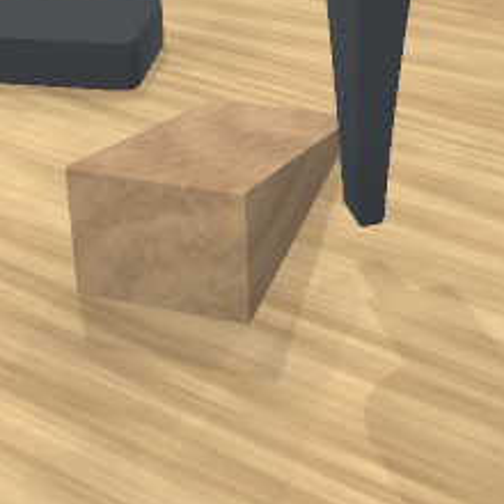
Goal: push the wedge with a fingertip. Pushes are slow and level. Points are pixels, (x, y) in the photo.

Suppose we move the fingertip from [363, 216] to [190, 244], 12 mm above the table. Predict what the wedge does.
It slides, and turns clockwise by about 25° (seen from above).
